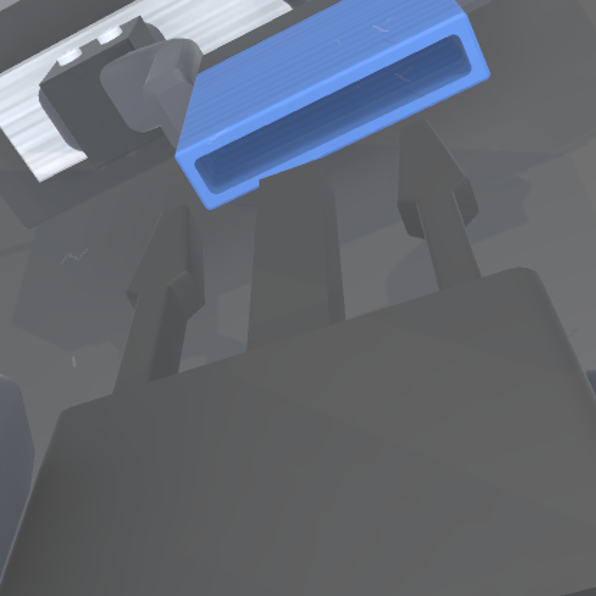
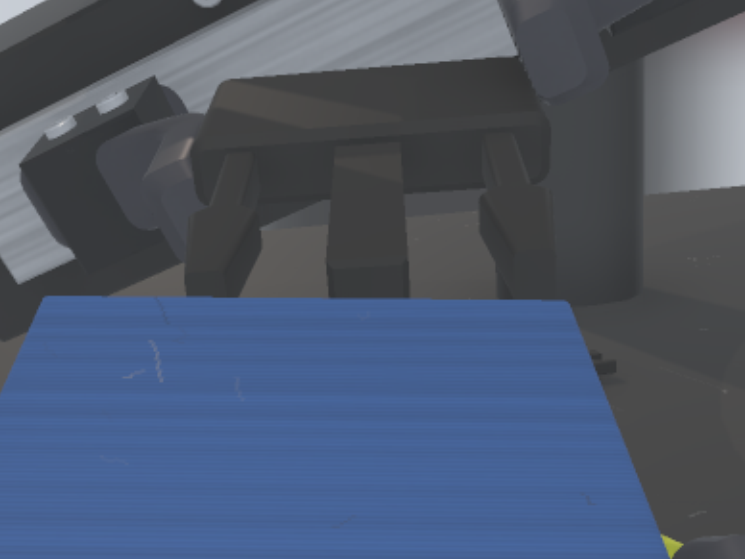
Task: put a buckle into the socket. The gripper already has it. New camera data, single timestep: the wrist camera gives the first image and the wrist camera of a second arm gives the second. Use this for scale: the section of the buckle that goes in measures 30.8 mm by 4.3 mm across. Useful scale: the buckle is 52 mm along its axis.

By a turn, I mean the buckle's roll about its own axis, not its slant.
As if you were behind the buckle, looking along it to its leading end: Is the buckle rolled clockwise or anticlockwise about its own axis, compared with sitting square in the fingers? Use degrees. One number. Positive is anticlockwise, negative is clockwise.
21
